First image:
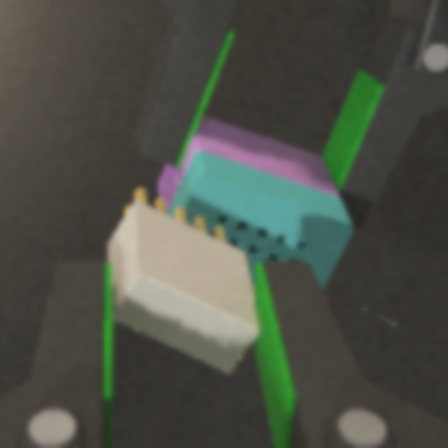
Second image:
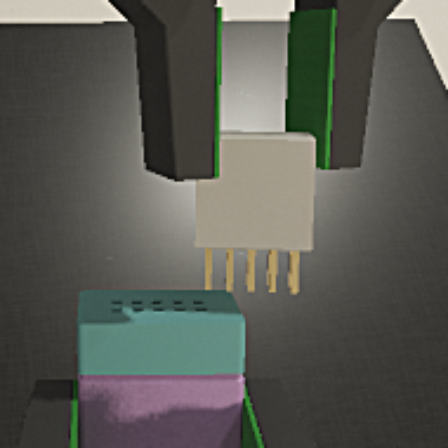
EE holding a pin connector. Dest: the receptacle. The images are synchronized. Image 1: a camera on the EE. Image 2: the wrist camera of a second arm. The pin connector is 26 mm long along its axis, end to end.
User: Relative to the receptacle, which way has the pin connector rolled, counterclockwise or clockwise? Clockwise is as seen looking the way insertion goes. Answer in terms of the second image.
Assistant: Clockwise

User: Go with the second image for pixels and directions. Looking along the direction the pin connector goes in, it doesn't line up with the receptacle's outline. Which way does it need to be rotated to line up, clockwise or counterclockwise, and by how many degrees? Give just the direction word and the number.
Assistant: counterclockwise 8

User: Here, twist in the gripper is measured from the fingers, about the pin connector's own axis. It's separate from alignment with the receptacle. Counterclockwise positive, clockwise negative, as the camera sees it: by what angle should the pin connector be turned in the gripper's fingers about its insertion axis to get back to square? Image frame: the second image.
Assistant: 29°

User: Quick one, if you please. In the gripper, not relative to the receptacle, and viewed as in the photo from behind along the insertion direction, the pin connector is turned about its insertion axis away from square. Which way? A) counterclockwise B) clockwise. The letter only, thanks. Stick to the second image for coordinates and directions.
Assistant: B

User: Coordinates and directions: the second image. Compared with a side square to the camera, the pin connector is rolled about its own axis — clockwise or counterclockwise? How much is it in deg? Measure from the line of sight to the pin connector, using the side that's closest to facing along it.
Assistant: Counterclockwise, 3 degrees
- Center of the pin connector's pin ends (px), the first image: (174, 219)
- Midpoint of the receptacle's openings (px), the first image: (258, 241)
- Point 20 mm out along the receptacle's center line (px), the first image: (278, 320)
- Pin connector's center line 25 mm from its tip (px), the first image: (185, 321)
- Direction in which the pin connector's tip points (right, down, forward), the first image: [-0.01, -0.32, 0.95]
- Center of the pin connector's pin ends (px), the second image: (250, 287)
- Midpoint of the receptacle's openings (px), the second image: (158, 306)
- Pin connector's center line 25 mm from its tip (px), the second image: (254, 139)
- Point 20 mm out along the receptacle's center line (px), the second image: (159, 190)
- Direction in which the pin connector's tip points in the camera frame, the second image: [0.00, 0.99, 0.16]
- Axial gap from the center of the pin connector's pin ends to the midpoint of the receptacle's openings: 4 mm
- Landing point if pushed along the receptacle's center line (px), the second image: (249, 307)
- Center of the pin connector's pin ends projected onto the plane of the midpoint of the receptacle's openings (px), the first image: (172, 207)

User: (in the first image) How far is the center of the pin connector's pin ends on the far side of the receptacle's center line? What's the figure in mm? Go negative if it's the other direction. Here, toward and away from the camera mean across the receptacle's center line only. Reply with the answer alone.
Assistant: -9
